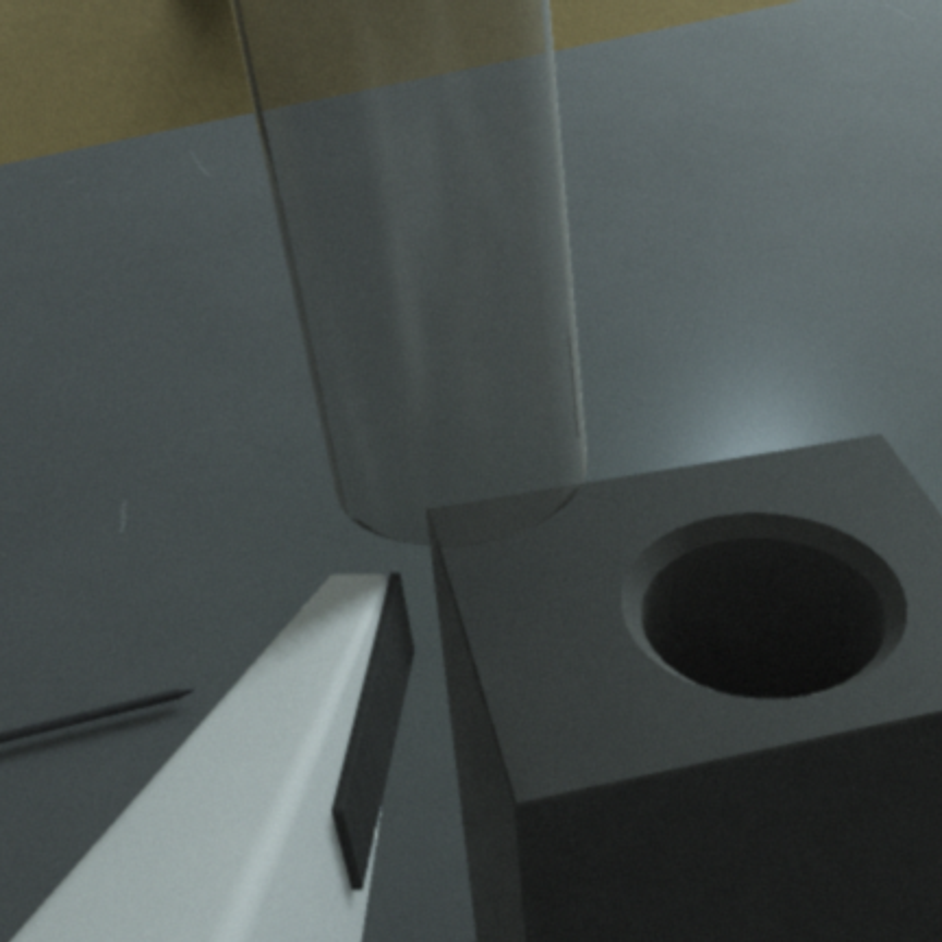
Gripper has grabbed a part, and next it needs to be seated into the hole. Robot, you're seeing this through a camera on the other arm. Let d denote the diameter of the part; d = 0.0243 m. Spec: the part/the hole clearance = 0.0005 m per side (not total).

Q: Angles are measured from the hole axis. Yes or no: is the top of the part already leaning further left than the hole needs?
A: yes
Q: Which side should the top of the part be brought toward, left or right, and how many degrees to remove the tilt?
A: Right, 3°
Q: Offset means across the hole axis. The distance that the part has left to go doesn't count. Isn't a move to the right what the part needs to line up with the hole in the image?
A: Yes
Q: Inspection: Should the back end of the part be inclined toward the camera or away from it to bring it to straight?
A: The back end should be inclined 2° toward the camera.
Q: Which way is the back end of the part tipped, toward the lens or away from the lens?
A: Away from the lens
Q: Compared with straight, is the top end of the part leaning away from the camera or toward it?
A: Away
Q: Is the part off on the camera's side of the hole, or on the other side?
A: the other side
